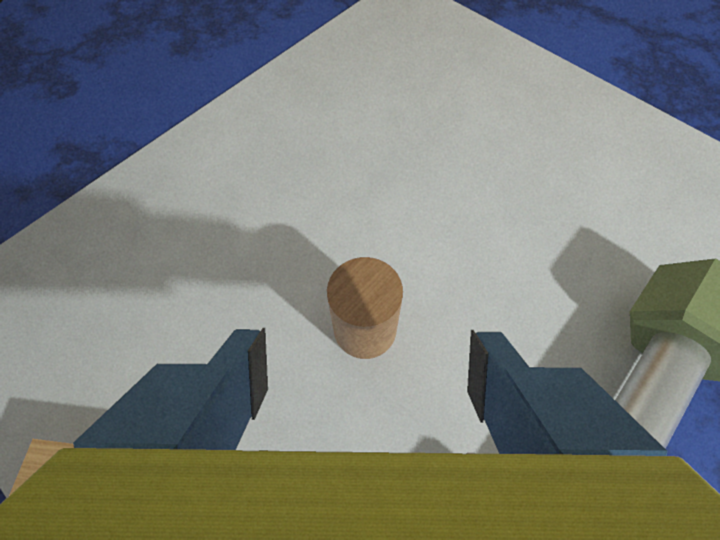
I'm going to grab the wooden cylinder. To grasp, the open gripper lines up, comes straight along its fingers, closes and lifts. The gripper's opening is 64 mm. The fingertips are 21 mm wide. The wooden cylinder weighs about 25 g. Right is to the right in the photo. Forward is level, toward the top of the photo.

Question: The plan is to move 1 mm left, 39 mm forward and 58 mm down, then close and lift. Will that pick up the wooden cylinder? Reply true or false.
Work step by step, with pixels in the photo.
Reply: Open fingertips: (297, 312) and (433, 313)
Their height above the table: 29 mm
Way in: clear.
The fingers overlap it by 24 mm from their tips.
Width at the pads: 32 mm
Once gripped, the pads press on it head-on.
Weight: about 25 g
Center of mass: (365, 311)
The pads can hold that.
Answer: true
